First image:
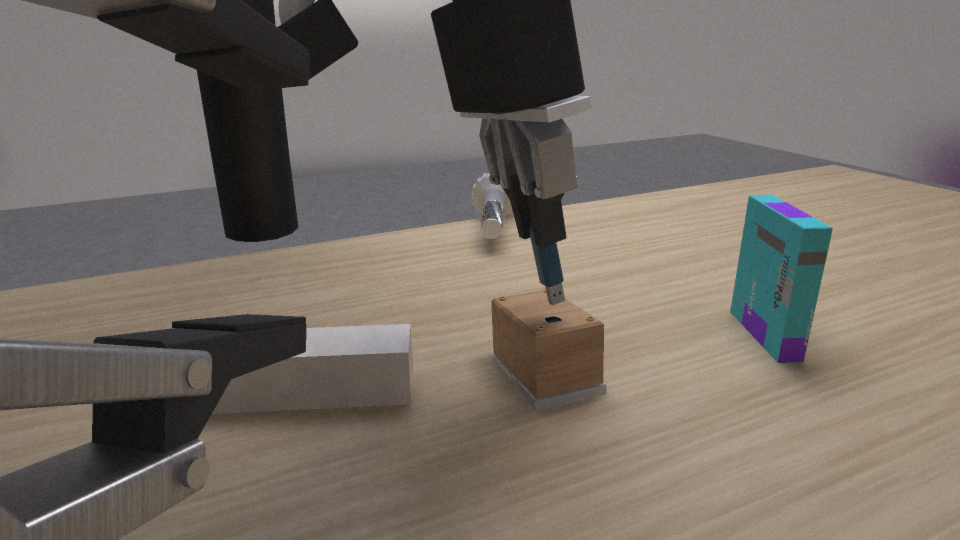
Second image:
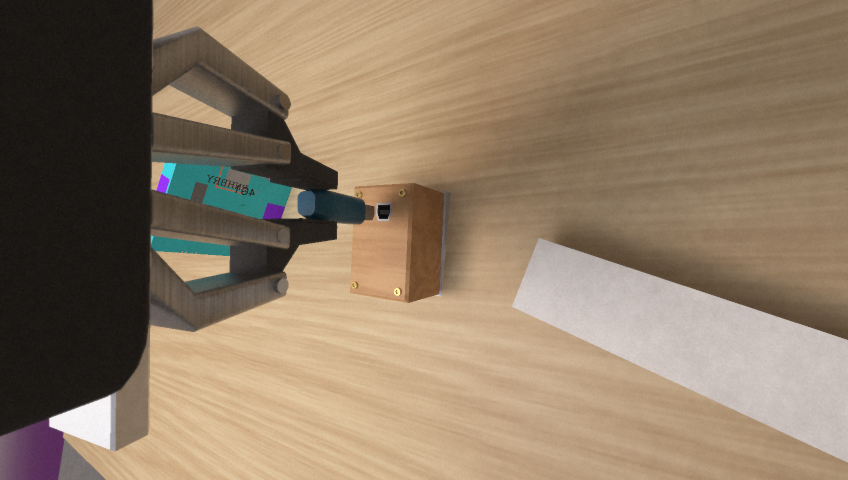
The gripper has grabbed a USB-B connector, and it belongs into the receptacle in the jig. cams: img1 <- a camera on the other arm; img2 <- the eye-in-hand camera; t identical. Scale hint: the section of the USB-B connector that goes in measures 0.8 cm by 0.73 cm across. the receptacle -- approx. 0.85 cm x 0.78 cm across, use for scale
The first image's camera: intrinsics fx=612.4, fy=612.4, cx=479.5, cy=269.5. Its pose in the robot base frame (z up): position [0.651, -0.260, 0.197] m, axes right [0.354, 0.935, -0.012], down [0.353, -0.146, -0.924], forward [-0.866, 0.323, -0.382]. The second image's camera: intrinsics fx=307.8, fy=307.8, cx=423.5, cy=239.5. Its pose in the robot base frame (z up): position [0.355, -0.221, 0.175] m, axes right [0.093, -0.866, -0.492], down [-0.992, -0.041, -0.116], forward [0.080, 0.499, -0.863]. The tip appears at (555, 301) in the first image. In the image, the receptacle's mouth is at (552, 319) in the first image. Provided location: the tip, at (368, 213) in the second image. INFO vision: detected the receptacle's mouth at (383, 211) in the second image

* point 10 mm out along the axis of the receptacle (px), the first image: (552, 302)
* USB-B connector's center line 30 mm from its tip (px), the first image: (545, 251)
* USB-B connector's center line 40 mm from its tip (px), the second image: (318, 205)
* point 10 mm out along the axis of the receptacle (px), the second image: (371, 209)
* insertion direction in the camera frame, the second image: [0.50, 0.02, 0.87]
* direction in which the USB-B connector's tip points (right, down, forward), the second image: [0.33, 0.00, 0.95]
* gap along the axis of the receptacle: 9 mm
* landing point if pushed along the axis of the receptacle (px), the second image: (379, 215)
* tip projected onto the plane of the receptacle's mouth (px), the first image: (556, 317)

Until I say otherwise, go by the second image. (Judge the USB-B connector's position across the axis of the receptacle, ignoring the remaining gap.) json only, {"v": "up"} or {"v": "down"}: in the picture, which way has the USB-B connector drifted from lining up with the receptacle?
{"v": "down"}

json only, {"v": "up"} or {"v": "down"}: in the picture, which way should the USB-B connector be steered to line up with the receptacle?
{"v": "up"}

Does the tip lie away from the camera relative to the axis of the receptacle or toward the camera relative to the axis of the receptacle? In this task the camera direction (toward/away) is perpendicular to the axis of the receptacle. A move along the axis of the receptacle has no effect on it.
away

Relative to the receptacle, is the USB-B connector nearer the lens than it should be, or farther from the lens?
Farther

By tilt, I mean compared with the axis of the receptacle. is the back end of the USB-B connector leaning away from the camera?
no

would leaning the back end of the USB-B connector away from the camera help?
yes

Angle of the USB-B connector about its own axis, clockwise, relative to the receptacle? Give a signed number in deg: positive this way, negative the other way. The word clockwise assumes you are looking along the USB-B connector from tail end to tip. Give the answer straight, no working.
-2

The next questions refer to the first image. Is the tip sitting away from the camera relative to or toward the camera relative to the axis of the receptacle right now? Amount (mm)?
away, 3 mm
